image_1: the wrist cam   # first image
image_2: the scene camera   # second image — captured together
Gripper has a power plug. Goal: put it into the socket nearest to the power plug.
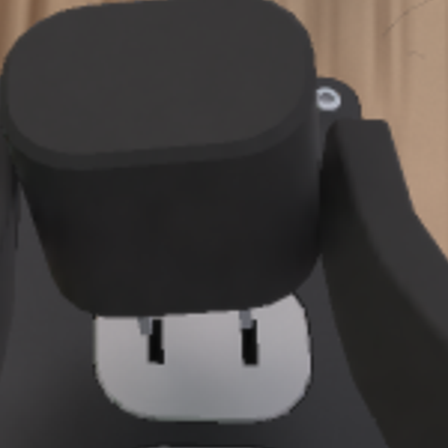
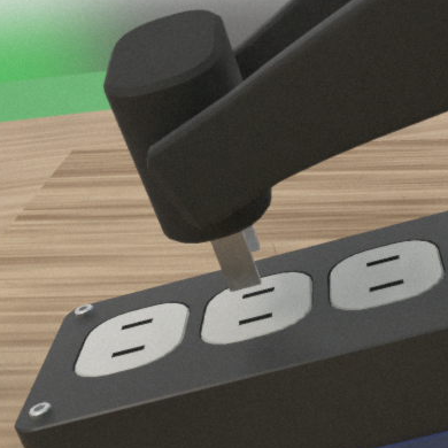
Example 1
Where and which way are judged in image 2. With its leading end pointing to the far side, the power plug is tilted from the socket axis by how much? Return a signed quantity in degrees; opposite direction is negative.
10

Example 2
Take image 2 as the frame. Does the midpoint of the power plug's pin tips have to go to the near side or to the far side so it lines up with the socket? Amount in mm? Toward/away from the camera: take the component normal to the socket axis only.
2 mm to the far side

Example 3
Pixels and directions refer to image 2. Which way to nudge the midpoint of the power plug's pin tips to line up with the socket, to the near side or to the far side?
far side
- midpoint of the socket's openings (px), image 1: (202, 341)
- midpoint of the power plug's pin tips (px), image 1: (196, 311)
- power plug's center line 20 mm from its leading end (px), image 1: (181, 226)
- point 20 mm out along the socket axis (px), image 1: (219, 263)
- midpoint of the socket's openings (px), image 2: (257, 305)
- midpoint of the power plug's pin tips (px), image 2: (246, 269)
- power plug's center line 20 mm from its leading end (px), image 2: (214, 184)
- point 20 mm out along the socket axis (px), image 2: (227, 216)
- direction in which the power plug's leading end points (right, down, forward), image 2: [0.26, 0.77, 0.58]
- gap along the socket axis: 9 mm
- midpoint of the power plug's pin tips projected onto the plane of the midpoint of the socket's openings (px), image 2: (259, 308)
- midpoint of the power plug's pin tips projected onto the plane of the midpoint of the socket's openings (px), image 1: (189, 344)

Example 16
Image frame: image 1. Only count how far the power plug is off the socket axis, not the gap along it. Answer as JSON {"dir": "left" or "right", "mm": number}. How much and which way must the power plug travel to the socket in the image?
{"dir": "right", "mm": 2}

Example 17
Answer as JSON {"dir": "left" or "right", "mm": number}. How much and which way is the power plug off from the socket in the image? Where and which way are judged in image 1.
{"dir": "left", "mm": 2}
